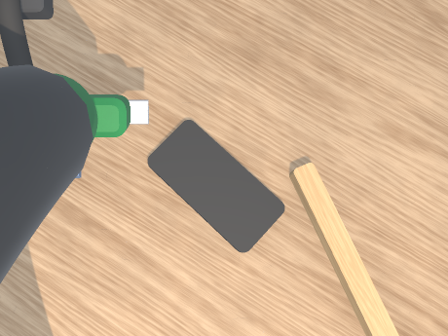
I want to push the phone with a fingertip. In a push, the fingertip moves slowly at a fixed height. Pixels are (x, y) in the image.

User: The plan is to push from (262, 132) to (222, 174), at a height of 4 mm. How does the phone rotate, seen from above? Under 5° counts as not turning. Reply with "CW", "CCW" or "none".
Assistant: none
